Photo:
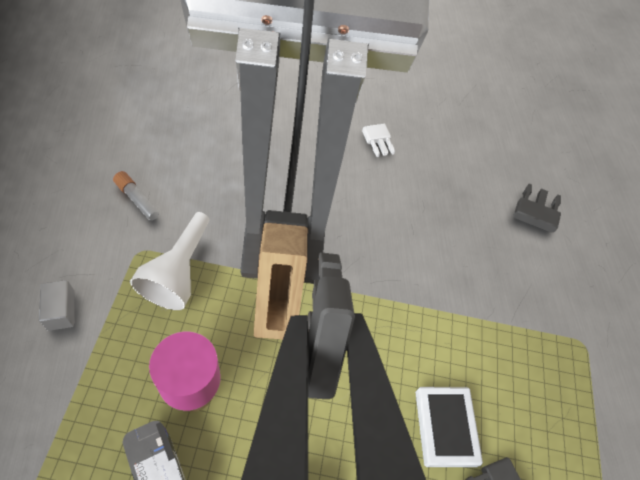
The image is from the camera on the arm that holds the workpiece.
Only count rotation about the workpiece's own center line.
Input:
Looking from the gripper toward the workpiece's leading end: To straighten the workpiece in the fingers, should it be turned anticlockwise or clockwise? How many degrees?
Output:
11° anticlockwise
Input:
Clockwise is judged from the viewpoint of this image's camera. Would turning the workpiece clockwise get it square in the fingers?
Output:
No
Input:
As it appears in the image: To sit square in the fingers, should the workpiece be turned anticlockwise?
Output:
Yes
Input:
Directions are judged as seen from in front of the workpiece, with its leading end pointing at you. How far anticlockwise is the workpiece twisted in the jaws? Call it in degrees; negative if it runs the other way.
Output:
11
